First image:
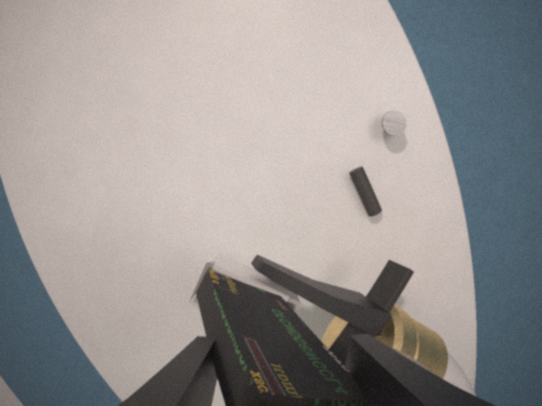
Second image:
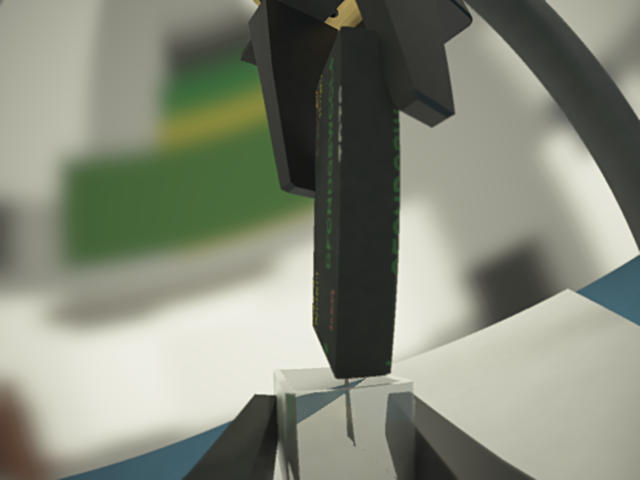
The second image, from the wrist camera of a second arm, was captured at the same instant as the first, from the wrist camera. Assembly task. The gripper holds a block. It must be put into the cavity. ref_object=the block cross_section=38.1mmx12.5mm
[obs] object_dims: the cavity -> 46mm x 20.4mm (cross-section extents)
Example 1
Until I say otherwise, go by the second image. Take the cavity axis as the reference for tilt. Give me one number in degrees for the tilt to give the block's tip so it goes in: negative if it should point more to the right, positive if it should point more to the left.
-4.6°
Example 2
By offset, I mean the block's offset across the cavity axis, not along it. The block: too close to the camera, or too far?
Too far
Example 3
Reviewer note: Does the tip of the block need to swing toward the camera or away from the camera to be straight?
The tip needs to swing 19.3° toward the camera.
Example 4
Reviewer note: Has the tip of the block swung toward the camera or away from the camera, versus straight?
The tip has swung 19.3° away from the camera.
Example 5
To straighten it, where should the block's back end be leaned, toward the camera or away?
It should be leaned away from the camera.
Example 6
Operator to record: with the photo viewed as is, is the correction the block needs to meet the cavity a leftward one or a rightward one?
Leftward
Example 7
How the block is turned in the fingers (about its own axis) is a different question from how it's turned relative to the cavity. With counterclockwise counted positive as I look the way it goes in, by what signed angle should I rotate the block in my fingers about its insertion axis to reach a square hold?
27.4°
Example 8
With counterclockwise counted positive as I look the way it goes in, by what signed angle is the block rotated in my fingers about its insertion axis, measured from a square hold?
-27.4°
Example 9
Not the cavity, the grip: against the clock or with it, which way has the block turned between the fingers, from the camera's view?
with
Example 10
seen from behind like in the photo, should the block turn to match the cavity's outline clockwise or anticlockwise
anticlockwise
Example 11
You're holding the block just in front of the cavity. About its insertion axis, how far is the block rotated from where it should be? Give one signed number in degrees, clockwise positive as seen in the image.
+1.9°
